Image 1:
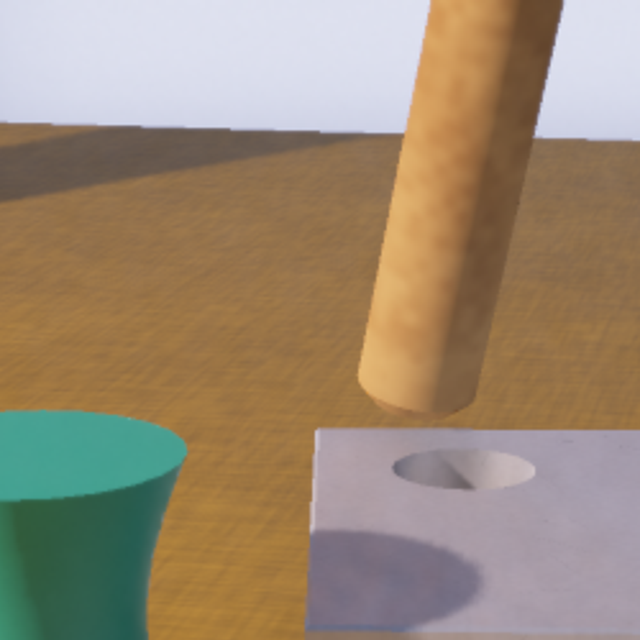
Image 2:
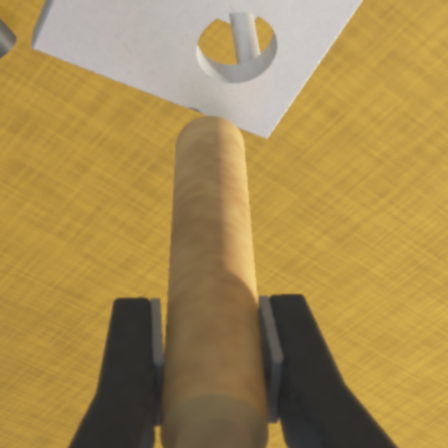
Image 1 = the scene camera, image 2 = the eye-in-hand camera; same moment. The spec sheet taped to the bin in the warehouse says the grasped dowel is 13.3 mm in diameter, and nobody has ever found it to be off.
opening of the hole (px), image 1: (463, 468)
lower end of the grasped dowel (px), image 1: (413, 401)
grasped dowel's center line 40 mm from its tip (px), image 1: (487, 49)
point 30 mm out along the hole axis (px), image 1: (472, 175)
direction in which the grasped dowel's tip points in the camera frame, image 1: [-0.14, 0.85, 0.51]
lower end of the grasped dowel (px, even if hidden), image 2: (209, 143)
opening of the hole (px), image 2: (236, 48)
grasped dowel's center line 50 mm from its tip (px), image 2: (211, 280)
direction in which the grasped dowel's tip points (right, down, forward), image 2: [0.05, -0.56, 0.82]
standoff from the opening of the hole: 2 mm
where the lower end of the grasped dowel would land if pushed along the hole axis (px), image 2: (209, 137)
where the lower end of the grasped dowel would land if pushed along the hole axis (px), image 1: (412, 418)
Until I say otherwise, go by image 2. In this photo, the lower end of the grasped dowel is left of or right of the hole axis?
left
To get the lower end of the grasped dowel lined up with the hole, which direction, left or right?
right
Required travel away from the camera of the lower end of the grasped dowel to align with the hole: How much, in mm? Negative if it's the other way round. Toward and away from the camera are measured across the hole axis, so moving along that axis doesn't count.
-19
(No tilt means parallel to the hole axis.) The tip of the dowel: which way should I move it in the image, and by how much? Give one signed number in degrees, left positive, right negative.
1.8°
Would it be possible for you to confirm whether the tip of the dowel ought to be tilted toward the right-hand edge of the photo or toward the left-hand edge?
It ought to be tilted toward the left-hand edge.
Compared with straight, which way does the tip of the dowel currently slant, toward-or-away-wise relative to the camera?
Away from the camera
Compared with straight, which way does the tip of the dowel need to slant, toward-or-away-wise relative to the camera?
Toward the camera
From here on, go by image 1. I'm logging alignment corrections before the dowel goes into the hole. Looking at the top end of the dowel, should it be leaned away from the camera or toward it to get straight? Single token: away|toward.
away
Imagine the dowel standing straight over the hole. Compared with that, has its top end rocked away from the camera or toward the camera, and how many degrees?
Toward the camera, 10.0 degrees.
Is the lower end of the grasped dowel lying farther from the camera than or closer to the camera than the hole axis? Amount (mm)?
farther, 19 mm
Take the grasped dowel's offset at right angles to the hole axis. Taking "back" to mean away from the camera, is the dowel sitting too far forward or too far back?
too far back
